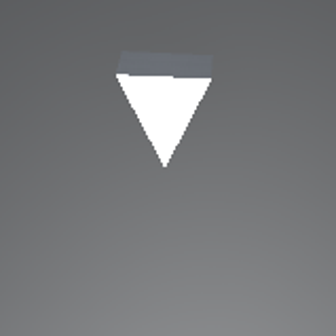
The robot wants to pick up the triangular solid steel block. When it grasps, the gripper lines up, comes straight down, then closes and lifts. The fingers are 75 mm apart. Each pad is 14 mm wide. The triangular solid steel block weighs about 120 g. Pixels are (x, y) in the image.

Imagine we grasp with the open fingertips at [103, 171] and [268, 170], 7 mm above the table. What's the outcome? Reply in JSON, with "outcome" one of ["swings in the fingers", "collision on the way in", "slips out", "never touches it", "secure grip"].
{"outcome": "never touches it"}
